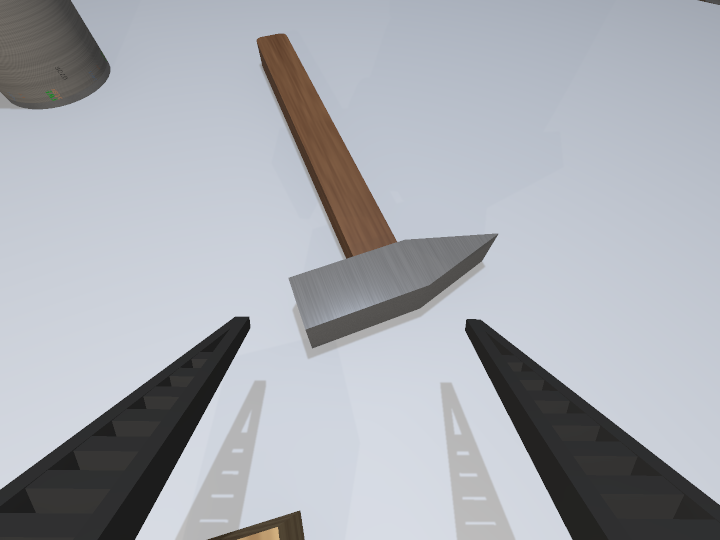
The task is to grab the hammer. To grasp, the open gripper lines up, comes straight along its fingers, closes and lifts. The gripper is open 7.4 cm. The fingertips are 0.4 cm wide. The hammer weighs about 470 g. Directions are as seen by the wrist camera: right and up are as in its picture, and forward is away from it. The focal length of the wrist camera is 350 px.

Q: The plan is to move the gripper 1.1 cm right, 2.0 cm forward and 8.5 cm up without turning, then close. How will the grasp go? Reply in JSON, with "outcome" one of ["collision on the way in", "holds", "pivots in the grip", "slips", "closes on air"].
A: {"outcome": "closes on air"}

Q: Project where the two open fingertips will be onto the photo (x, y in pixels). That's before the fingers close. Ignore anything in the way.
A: [293, 102] and [477, 105]

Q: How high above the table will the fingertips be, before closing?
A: 7.3 cm
